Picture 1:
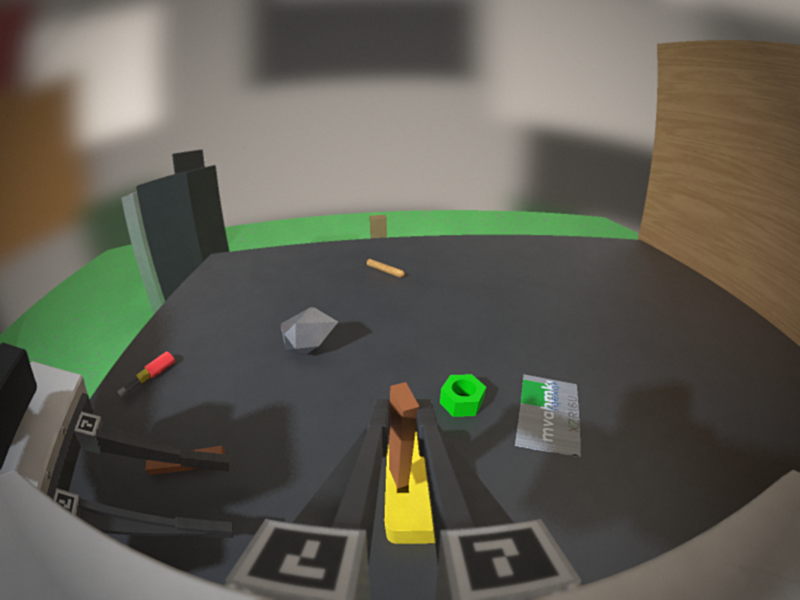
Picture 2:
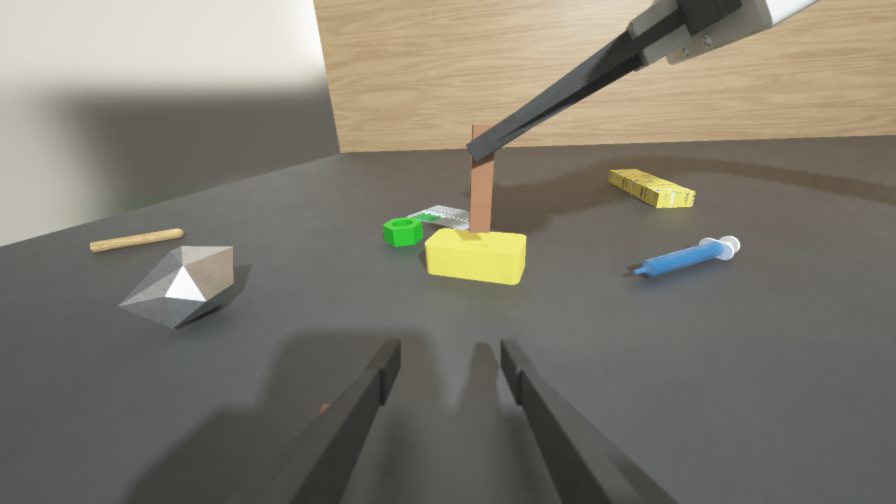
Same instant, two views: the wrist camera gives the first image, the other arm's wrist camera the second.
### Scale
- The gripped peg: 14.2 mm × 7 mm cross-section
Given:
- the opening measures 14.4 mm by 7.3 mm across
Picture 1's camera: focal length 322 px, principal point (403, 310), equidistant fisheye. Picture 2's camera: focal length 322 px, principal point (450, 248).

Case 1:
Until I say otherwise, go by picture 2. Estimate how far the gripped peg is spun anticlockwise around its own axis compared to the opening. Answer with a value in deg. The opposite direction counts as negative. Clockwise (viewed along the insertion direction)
21
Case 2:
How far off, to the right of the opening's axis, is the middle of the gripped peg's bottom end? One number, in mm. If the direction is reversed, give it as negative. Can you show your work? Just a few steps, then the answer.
Tip at (479, 231), opening at (477, 244)
Gap along the axis ≈ 11.1 mm
Pushed straight in, it lands at (479, 245)
Its miss has a component of 1.9 px to the right
Scale that way ≈ 1.39 px/mm
Offset = 1.9 / 1.39 = 1.4 mm
So: 1.4
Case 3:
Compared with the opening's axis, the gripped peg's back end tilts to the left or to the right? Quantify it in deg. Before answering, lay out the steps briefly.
Tip at (479, 231)
50 mm back along its center line: (482, 158)
If it were straight, that would be at (477, 158)
The difference has a component of 4.9 px to the right
At about 1.56 px/mm, that's 4.9 / 1.56 = 3.1 mm
Its back end leans asin(3.1 / 50) = 4° that way, so its tip points to the left
So: right, 4°
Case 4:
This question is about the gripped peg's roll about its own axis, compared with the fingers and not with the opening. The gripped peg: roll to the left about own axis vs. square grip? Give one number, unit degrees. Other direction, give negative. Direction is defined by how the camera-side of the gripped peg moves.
-21
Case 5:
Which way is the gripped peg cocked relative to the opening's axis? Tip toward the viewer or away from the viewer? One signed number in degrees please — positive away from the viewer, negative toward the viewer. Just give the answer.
-1
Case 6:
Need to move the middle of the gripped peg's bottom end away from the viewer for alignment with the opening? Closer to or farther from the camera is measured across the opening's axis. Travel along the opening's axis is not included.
yes
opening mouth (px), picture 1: (403, 482)
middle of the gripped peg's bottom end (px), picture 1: (398, 476)
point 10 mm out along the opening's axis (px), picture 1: (403, 474)
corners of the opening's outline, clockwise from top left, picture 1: (397, 472), (409, 472), (409, 492), (396, 492)
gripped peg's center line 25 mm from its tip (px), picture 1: (400, 454)
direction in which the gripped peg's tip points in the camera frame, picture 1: [-0.04, 0.84, 0.55]
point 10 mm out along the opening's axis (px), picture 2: (477, 231)
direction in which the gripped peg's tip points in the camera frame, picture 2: [-0.01, 0.92, 0.38]
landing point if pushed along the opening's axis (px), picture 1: (398, 485)
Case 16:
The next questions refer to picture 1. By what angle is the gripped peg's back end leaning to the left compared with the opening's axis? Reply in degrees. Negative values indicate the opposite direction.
-2
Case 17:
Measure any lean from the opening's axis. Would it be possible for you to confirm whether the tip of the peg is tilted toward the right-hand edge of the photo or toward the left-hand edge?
It is tilted toward the left-hand edge.
